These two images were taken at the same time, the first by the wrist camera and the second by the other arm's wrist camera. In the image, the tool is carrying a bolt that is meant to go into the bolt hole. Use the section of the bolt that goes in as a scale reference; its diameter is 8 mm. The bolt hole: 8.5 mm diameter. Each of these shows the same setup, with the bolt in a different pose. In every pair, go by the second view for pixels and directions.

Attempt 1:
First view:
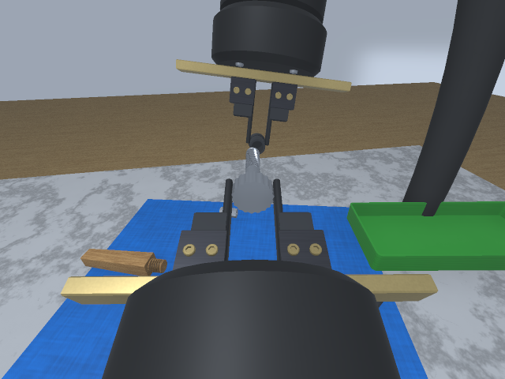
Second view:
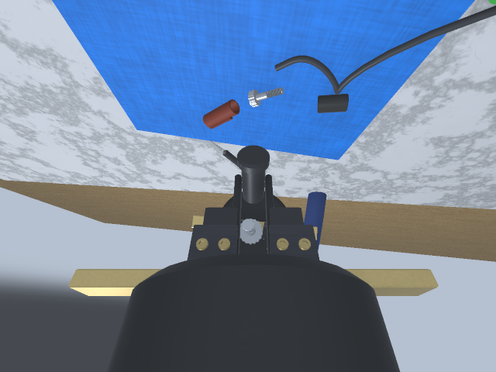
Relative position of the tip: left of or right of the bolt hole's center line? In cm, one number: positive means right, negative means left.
-0.35

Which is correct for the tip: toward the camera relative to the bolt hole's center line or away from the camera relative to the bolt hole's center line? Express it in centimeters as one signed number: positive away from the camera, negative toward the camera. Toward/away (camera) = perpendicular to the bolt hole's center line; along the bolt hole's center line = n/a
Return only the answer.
-0.08

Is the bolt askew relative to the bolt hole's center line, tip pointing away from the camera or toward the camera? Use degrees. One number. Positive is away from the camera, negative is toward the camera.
-20

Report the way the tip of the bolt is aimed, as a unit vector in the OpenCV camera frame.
[-0.04, -0.32, -0.95]

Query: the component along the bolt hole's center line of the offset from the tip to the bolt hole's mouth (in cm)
3.12

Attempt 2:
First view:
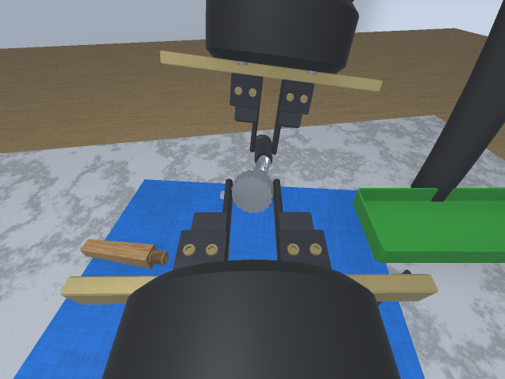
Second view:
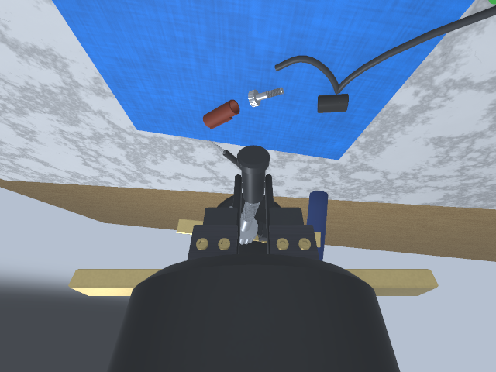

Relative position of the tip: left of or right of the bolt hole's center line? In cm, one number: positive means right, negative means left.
0.01

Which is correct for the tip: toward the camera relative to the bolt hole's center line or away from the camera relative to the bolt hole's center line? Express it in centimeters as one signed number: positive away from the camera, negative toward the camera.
-0.01

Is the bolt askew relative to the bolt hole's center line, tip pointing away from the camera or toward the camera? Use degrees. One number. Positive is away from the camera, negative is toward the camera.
-1

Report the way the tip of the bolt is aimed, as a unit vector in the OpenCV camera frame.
[0.18, -0.60, -0.78]

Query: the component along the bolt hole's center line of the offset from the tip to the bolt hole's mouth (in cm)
0.38

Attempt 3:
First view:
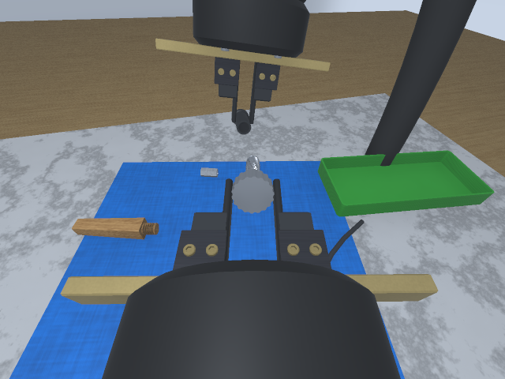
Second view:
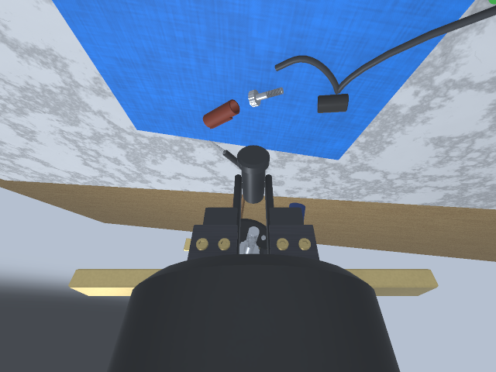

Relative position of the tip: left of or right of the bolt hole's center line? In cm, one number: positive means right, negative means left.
0.05

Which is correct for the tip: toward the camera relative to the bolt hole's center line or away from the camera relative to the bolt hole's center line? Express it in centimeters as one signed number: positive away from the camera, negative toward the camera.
0.43

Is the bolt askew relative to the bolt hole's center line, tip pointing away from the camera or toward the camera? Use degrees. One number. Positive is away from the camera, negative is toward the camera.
3

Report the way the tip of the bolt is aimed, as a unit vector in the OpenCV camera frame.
[0.15, -0.66, -0.73]

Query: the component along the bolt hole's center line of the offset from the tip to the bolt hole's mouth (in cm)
5.01

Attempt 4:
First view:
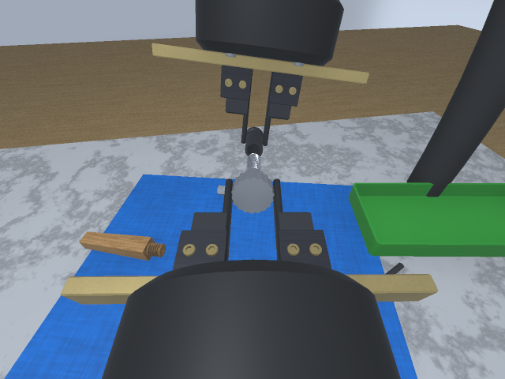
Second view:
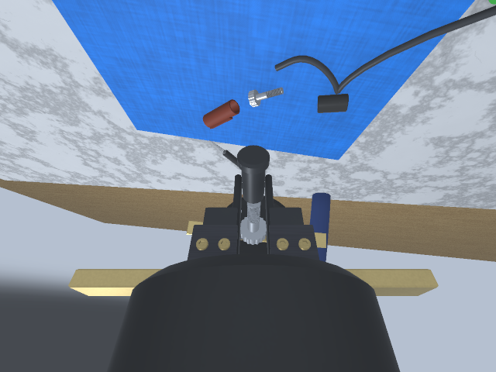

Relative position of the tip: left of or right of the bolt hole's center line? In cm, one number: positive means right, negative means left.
0.03

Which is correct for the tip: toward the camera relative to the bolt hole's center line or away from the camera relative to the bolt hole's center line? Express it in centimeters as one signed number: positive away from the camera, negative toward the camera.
0.19

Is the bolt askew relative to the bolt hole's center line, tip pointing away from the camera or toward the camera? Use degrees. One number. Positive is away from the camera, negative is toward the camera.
-2

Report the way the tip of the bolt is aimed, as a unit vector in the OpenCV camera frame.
[0.01, -0.60, -0.80]

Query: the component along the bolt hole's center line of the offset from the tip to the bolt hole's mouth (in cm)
0.96

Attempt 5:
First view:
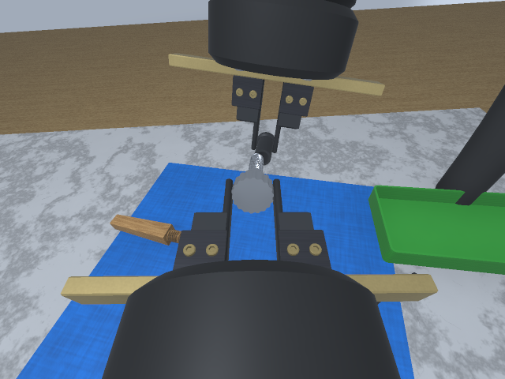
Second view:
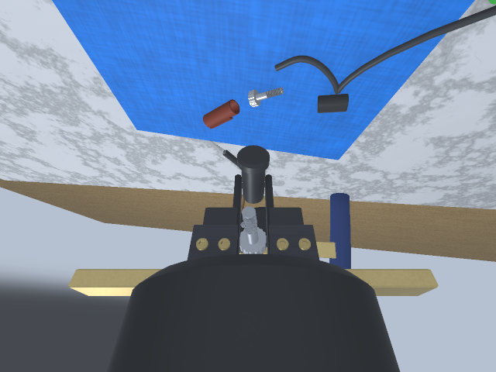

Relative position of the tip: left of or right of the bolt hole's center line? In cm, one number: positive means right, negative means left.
-0.27

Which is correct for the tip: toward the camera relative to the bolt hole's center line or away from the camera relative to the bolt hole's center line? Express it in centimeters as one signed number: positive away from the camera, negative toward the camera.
-0.38

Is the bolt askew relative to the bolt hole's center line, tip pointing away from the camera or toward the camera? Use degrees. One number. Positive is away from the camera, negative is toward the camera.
2

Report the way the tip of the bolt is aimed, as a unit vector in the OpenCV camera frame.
[-0.06, -0.66, -0.75]

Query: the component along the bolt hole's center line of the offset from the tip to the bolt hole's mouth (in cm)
1.08

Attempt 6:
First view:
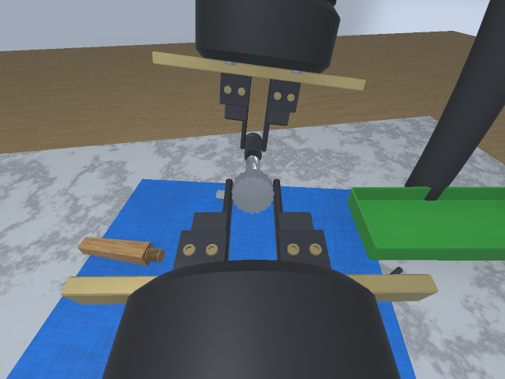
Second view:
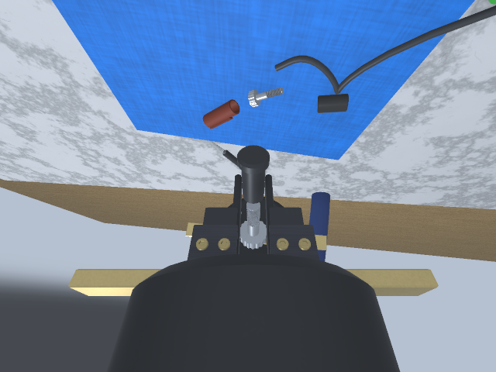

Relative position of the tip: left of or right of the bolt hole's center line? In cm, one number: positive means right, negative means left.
0.00

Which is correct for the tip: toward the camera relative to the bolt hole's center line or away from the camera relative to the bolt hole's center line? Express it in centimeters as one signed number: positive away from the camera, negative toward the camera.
0.00

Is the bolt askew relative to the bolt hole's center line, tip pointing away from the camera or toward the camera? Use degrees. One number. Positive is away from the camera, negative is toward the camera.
0

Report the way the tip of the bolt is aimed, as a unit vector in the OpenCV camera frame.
[0.00, -0.63, -0.78]

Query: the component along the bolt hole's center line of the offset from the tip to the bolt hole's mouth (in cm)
0.93
